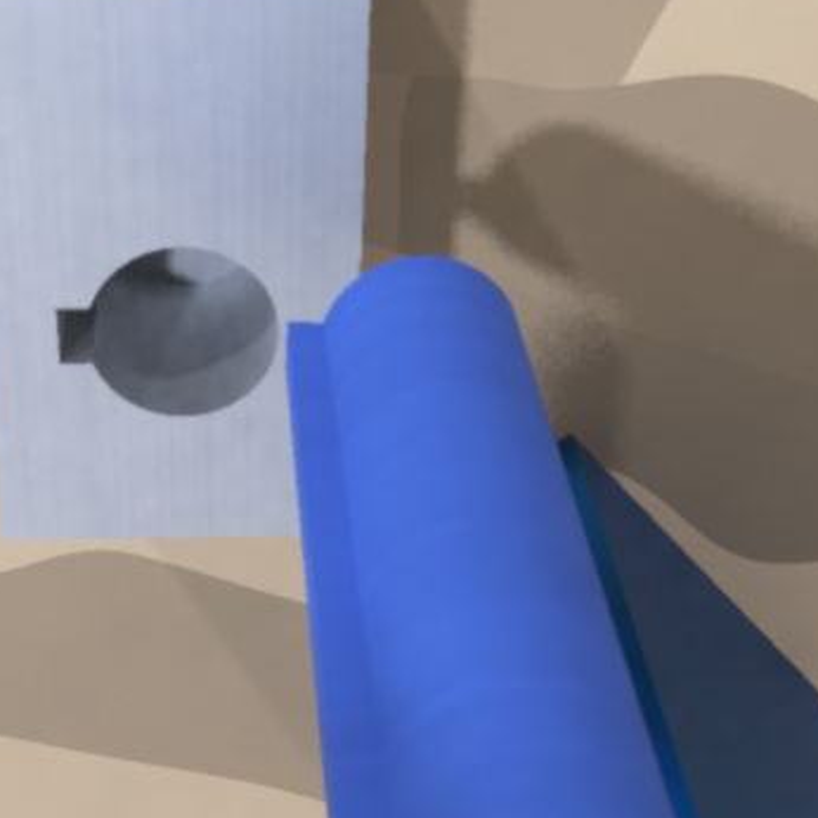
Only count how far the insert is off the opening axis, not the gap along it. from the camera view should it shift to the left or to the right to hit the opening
to the left
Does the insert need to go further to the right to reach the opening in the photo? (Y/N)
N
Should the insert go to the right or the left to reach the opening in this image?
The left
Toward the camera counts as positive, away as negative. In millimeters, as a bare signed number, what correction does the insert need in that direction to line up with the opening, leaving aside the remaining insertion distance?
-6.8
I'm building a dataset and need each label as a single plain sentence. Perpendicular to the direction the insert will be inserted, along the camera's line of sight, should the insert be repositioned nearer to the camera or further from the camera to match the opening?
It should be repositioned further from the camera.
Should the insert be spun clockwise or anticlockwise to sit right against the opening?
anticlockwise
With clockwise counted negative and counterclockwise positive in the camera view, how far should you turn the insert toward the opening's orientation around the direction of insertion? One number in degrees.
+2°
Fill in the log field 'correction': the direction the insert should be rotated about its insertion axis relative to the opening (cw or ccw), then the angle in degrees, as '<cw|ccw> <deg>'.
ccw 2
